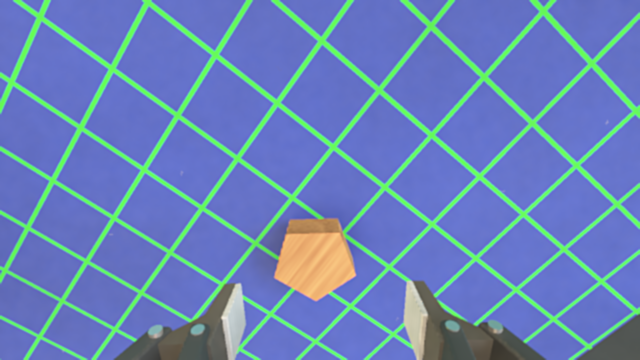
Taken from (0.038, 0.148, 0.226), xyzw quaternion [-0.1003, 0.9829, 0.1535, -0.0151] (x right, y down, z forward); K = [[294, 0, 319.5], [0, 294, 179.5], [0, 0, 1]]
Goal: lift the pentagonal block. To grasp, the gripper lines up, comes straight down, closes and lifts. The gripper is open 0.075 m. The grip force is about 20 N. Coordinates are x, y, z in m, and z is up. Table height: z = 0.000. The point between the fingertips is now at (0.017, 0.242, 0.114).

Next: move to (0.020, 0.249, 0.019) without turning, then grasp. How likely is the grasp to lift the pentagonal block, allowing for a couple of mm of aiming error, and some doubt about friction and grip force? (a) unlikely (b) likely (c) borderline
b
